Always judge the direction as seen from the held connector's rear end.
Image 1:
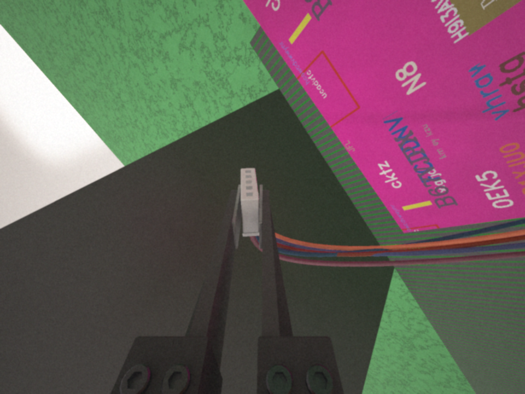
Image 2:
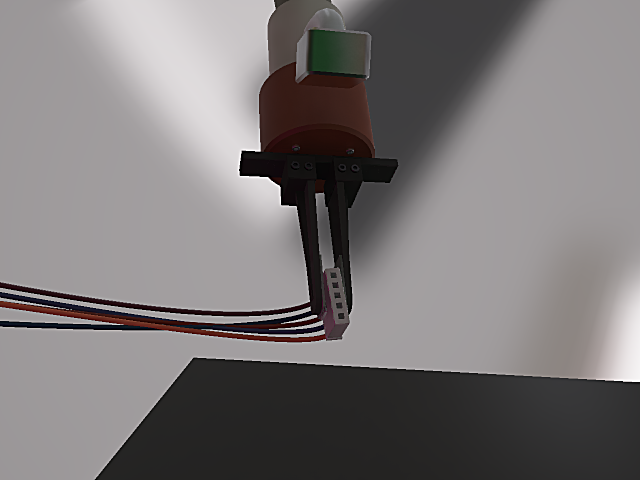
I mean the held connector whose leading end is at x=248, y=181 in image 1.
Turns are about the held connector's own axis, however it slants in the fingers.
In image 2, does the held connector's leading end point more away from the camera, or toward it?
toward

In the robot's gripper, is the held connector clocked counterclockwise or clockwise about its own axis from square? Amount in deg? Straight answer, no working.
clockwise, 5°

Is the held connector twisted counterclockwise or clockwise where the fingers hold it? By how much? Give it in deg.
clockwise, 5°
